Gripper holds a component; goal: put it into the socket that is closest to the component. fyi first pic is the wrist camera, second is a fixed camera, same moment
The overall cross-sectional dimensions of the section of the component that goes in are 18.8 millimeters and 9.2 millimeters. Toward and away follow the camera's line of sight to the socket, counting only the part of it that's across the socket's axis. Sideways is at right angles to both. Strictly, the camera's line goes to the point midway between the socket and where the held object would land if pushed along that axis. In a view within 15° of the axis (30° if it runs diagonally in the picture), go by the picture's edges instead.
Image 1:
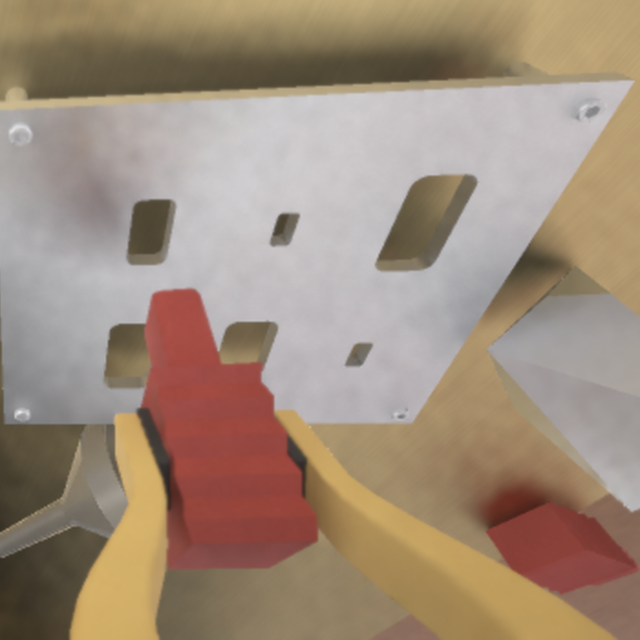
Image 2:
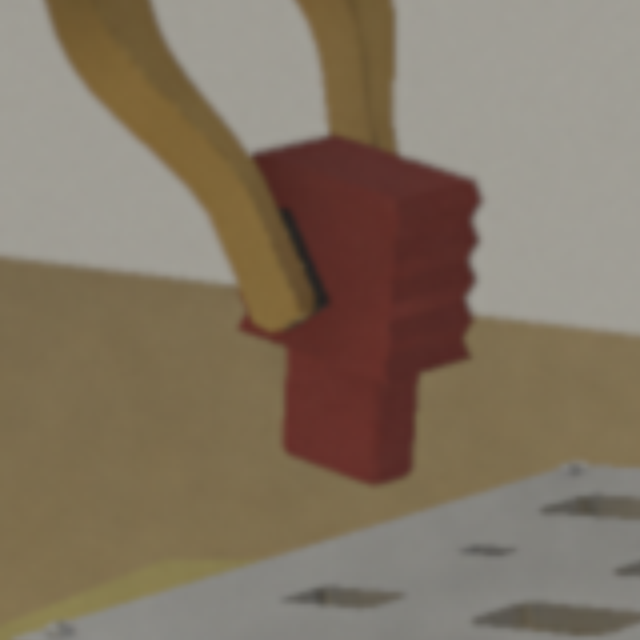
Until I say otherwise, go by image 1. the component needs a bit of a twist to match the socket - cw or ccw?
cw
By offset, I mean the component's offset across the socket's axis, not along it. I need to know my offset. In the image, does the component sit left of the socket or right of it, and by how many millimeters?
Left of it, 2 mm
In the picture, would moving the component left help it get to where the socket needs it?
No
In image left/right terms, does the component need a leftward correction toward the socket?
No
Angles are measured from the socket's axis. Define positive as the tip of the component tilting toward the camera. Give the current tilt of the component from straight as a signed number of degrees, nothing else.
14
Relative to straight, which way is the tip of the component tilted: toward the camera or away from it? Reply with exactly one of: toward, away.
toward
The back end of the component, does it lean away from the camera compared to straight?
Yes
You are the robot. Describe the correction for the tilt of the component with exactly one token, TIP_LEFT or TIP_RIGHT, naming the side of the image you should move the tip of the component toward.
TIP_LEFT
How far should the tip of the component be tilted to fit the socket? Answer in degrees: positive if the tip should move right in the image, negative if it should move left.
-5°
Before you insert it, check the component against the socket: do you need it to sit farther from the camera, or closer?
Closer
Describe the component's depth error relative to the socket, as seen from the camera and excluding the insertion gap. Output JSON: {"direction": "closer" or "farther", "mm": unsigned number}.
{"direction": "farther", "mm": 4}
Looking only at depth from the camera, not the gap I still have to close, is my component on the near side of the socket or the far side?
It's on the far side.
